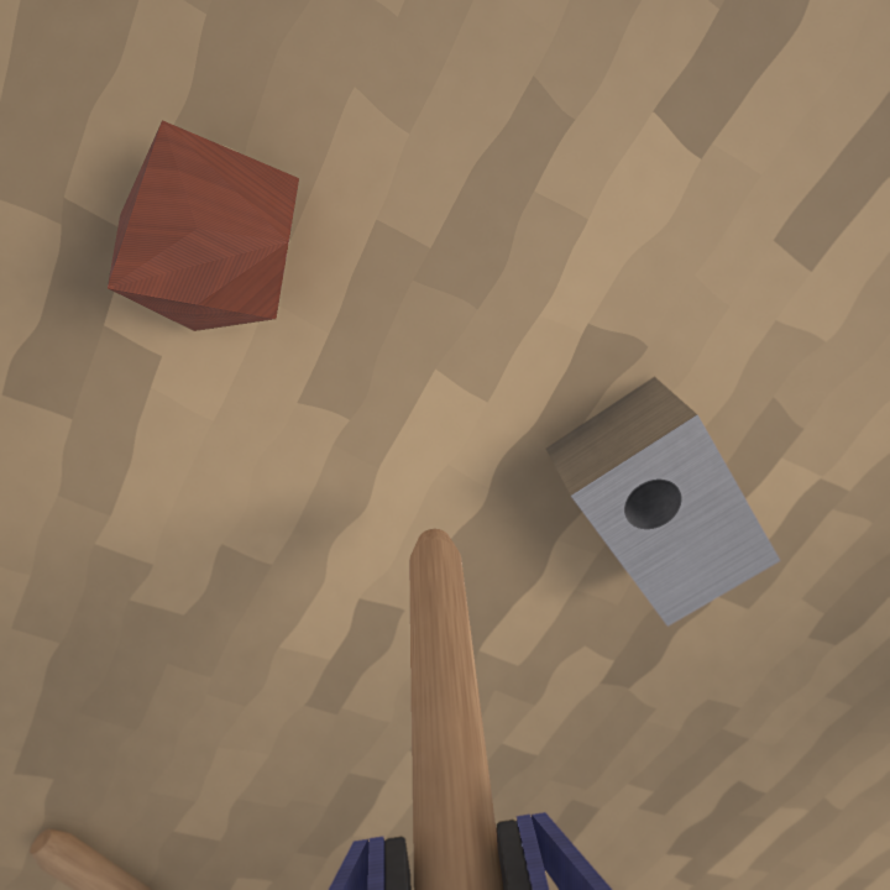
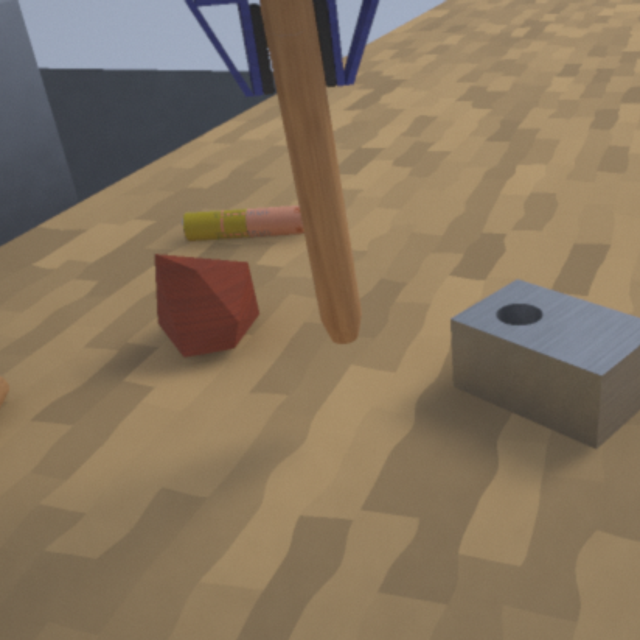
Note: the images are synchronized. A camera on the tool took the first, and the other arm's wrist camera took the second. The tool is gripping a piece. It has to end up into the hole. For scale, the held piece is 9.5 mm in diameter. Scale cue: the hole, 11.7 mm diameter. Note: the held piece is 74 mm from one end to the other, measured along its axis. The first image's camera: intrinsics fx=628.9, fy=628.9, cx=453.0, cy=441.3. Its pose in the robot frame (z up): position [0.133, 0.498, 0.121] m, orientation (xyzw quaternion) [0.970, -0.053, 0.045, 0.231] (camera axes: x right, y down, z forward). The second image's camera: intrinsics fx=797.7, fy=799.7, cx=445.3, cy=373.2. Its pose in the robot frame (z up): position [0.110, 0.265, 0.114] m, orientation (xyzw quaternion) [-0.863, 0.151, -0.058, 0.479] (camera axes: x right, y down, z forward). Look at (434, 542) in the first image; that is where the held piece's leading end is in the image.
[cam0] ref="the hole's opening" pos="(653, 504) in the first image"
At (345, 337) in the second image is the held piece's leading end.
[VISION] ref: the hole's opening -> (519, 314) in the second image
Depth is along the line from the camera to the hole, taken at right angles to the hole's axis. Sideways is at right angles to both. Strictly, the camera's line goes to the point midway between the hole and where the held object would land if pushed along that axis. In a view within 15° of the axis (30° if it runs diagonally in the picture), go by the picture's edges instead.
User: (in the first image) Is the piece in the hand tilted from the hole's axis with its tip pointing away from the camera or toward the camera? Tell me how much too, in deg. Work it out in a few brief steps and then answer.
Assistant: If it were straight, the piece would be seen about 36° from end-on
It's seen about 38° from end-on
Its tail end leans 38 - 36 = 2° away from the camera, so its tip points toward the camera
Answer: toward, 2°

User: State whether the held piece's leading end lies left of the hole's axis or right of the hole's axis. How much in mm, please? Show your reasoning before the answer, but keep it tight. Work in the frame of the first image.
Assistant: Tip at (434, 542), hole at (653, 504)
Gap along the axis ≈ 3.1 mm
Pushed straight in, it lands at (432, 532)
Its miss has a component of 213.2 px left
Scale that way ≈ 5.14 px/mm
Offset = 213.2 / 5.14 = 41.5 mm
Answer: left, 41.5 mm

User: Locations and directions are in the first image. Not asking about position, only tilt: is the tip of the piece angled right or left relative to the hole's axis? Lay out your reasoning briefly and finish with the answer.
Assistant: Tip at (434, 542)
50 mm back along its center line: (452, 801)
If it were straight, that would be at (470, 790)
The difference has a component of 21.4 px left
At about 8.27 px/mm, that's 21.4 / 8.27 = 2.6 mm
Its tail end leans asin(2.6 / 50) = 3° that way, so its tip points right
Answer: right
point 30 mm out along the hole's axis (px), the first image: (729, 607)
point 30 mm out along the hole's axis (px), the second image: (520, 198)
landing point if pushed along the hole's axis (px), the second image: (346, 348)

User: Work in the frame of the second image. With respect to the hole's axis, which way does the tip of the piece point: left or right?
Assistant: right

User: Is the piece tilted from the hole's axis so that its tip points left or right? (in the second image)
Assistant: right
